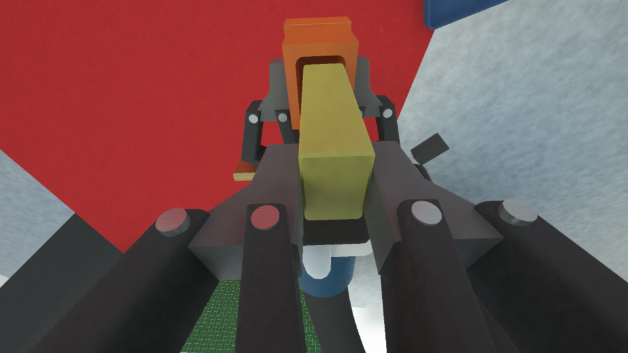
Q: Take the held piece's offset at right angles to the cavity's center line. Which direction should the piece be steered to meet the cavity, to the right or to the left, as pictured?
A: It should be steered to the left.
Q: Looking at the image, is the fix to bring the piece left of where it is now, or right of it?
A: The fix is to bring it left.
